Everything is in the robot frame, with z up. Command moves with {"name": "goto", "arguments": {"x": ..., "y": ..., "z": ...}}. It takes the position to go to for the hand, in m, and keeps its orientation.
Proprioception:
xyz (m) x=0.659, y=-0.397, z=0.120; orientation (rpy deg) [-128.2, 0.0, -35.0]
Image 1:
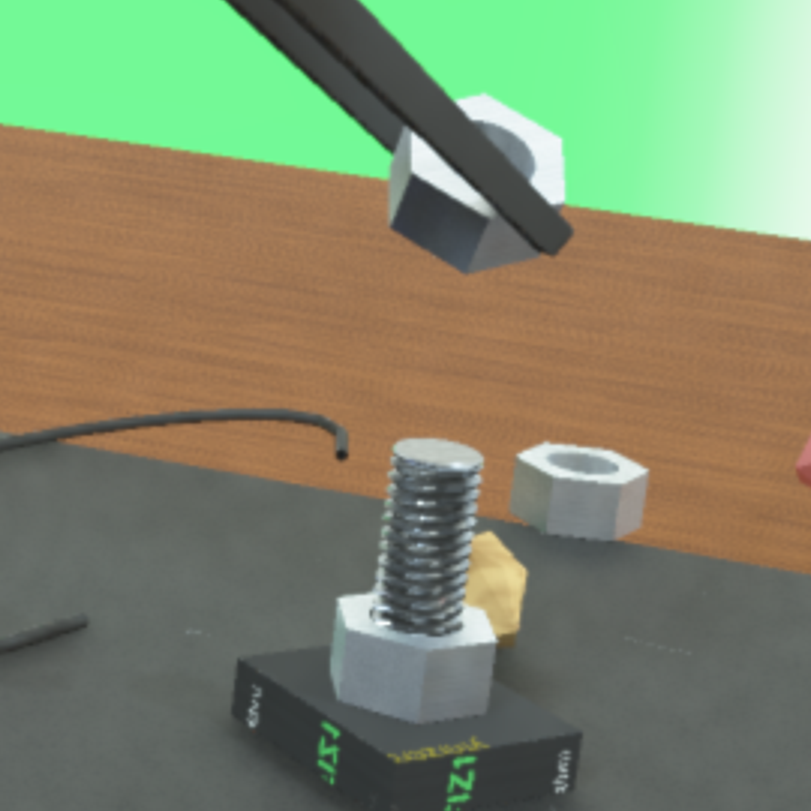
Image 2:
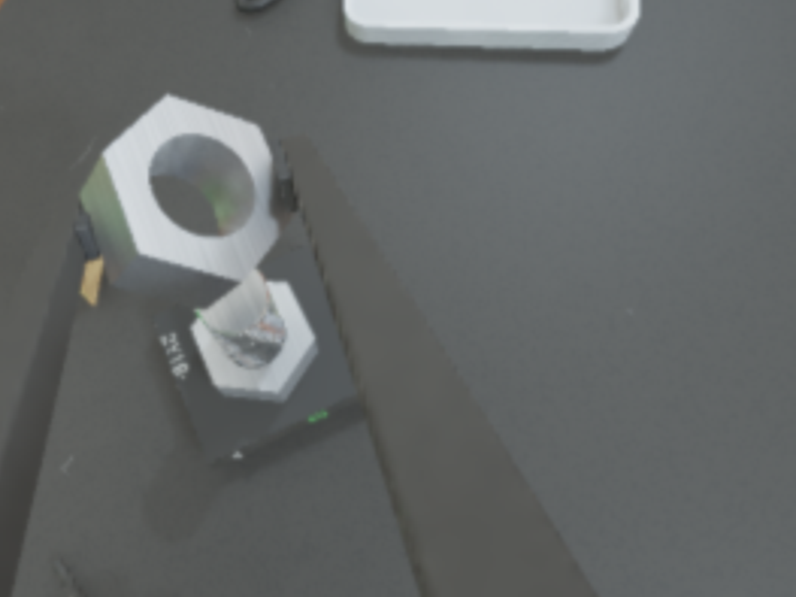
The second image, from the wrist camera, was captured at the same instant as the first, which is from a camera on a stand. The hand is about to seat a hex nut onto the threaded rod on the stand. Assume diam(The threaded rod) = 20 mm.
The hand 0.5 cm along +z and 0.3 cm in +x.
{"name": "goto", "arguments": {"x": 0.662, "y": -0.397, "z": 0.125}}
